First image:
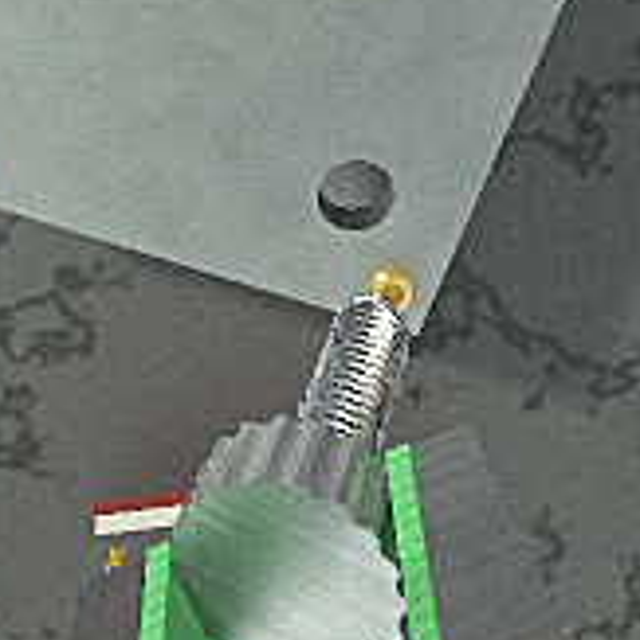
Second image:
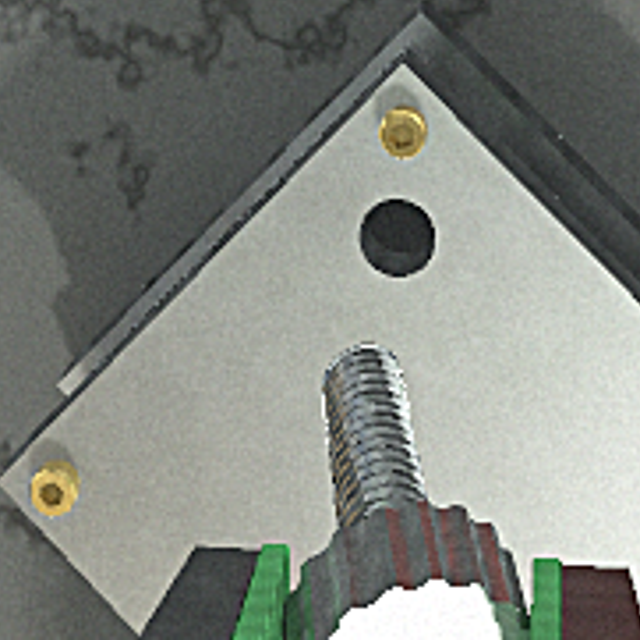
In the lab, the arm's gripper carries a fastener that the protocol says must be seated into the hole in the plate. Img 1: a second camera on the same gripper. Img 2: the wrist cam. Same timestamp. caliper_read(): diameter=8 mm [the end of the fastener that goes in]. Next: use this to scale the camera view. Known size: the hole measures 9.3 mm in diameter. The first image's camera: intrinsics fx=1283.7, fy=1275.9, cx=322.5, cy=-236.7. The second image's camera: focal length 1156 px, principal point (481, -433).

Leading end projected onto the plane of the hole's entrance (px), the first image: (356, 196)
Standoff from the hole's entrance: 24.9 mm
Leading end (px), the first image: (374, 328)
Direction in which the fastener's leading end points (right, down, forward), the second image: [-0.22, -0.08, 0.97]
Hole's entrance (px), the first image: (356, 195)
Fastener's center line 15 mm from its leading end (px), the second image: (382, 512)
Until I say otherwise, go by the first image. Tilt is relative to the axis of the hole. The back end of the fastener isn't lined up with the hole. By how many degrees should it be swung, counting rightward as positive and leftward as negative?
+18°
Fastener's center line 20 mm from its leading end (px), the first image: (322, 478)
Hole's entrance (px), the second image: (397, 238)
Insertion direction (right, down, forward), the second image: [0.07, 0.02, 1.00]
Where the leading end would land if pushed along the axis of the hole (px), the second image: (397, 237)
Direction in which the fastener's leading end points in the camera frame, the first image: [0.26, -0.22, 0.94]
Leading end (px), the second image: (361, 379)
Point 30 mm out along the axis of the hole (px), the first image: (378, 362)
